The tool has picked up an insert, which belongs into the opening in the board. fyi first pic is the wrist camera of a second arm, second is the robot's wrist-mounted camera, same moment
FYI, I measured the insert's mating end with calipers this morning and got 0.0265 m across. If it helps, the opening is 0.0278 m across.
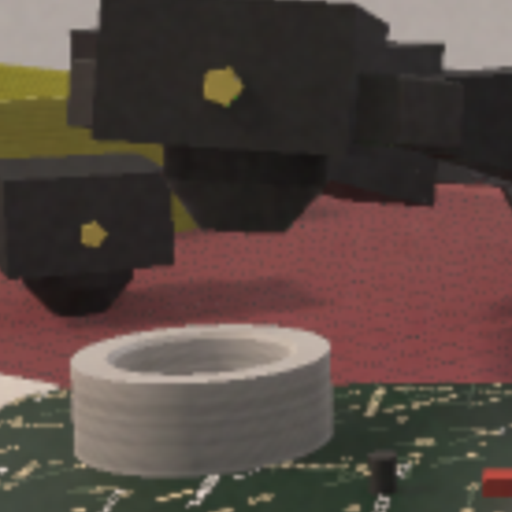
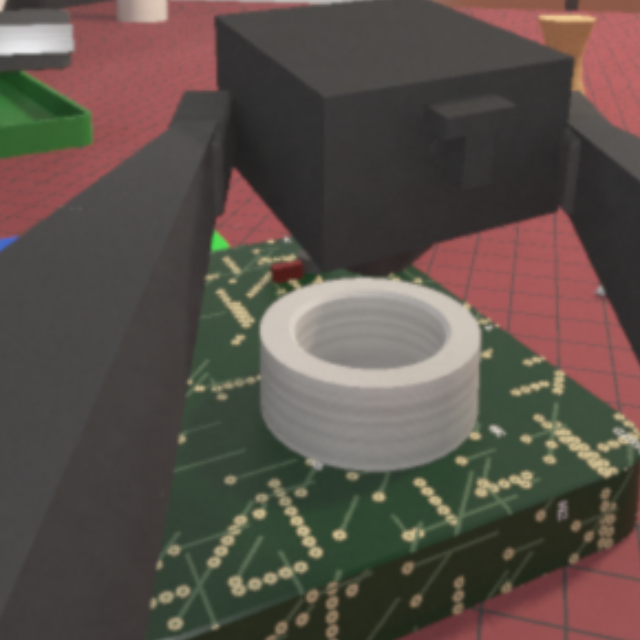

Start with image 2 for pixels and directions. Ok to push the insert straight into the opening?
No. Swing the insert's back end 8.3° away from the camera, pivoting on its leading end. Shift the insert 10.7 mm away from the camera. Then guide it straight in.
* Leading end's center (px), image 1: (242, 230)
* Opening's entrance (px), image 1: (203, 352)
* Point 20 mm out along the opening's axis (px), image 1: (199, 232)
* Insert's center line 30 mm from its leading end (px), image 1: (253, 53)
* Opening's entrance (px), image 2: (369, 325)
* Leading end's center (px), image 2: (373, 253)
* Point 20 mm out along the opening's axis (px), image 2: (371, 222)
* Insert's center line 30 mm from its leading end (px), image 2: (378, 83)
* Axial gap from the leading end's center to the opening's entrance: 18.6 mm
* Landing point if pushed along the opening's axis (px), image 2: (371, 356)
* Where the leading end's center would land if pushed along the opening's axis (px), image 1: (245, 338)
